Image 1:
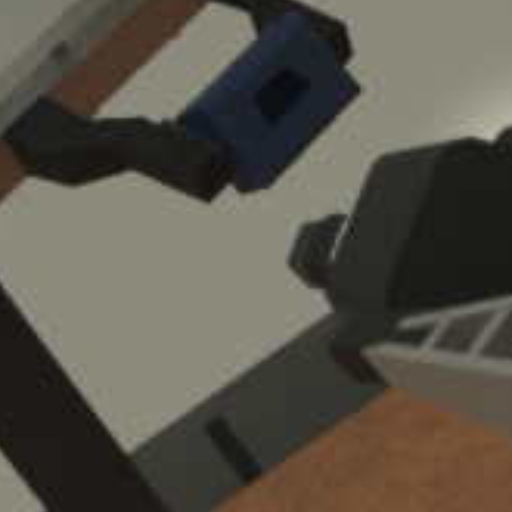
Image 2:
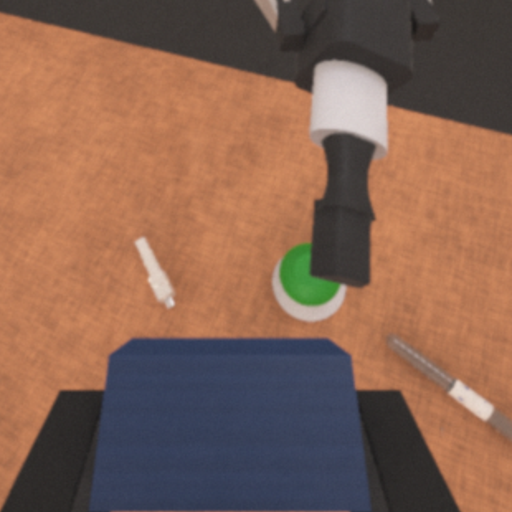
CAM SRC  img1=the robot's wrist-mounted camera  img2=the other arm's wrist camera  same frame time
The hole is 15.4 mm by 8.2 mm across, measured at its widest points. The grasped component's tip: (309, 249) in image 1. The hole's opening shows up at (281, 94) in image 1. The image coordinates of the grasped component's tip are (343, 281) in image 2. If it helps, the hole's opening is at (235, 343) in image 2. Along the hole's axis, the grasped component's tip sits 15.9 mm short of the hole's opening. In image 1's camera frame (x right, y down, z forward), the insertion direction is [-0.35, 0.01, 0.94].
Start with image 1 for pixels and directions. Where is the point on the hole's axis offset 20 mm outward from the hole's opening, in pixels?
(320, 77)
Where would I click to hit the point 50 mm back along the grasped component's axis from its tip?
(397, 253)
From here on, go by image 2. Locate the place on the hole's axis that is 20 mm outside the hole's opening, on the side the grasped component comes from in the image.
(235, 228)
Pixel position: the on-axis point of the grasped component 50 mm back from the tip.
(350, 104)
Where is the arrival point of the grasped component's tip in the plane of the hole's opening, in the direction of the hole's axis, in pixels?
(353, 355)
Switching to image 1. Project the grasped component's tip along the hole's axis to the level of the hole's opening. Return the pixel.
(279, 253)
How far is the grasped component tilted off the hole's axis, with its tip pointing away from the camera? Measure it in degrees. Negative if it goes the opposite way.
9
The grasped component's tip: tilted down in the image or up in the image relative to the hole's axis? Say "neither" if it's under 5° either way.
neither
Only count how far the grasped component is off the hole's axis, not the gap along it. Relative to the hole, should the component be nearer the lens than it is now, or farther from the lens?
Farther
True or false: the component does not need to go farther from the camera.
False
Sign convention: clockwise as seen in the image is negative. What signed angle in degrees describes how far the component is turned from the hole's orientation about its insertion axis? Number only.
23
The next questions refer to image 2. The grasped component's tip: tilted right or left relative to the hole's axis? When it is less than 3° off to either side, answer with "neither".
Left
